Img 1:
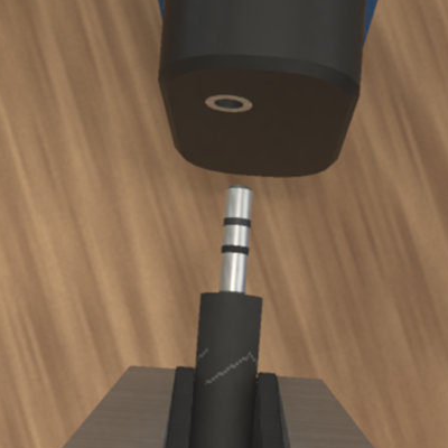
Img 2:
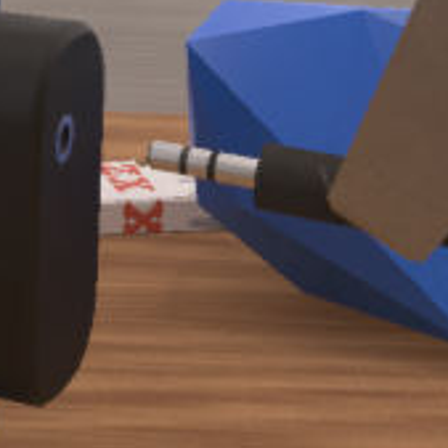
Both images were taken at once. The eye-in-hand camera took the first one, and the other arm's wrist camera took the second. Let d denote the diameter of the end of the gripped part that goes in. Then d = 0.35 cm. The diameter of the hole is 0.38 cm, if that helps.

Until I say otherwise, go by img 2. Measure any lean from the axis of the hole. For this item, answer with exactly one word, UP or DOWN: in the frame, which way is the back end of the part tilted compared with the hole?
DOWN

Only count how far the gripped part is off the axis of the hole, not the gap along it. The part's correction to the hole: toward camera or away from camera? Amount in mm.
Toward camera, 2 mm.

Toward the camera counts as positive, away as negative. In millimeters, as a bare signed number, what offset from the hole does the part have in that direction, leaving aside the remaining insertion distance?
-2
